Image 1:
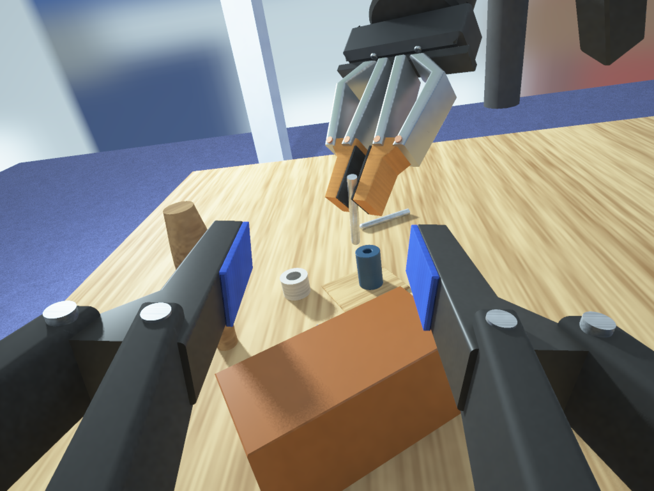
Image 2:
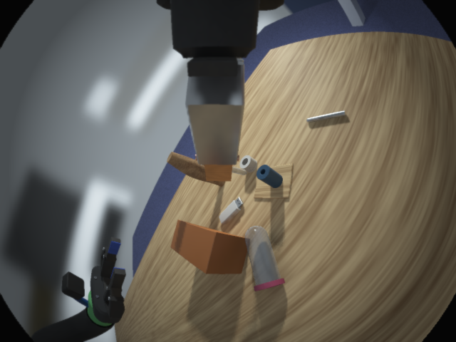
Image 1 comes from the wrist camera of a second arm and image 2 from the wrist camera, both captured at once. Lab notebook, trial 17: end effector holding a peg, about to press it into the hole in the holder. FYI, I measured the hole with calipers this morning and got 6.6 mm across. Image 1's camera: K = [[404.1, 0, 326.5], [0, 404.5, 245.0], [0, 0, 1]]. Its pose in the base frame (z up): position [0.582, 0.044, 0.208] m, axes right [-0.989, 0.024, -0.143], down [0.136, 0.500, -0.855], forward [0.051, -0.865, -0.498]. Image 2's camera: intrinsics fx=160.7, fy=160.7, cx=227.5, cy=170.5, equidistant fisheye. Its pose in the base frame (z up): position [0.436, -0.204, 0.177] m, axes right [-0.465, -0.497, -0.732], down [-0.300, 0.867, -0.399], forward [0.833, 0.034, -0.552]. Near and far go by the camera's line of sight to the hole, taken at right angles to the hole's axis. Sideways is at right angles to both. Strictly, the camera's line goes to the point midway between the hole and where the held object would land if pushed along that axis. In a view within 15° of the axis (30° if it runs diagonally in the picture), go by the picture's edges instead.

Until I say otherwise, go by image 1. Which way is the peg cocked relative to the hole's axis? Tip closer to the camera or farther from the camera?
Farther
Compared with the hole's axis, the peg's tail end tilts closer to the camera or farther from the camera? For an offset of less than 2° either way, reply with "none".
Closer
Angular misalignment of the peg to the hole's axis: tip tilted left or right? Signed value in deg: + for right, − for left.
-3
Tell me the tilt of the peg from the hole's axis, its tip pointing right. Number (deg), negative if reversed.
-3
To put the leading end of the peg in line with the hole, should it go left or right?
Right
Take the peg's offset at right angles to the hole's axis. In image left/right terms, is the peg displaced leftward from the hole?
Yes
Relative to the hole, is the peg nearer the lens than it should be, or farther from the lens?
Nearer
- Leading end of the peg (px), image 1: x=355, y=243
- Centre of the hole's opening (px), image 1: x=367, y=250
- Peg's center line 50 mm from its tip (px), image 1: x=352, y=184
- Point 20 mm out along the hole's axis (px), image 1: x=365, y=227
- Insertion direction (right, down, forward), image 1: [0.14, 0.86, 0.50]
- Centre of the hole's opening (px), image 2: x=262, y=171
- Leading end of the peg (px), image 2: x=245, y=173
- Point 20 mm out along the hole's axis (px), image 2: x=251, y=164
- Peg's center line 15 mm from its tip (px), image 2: x=235, y=170
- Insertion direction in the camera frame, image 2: [0.73, 0.40, 0.55]
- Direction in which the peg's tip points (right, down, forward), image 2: [0.80, 0.20, 0.57]
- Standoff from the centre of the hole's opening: 13.8 mm
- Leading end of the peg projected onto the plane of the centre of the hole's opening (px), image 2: x=253, y=177
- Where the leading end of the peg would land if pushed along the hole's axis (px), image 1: x=357, y=260
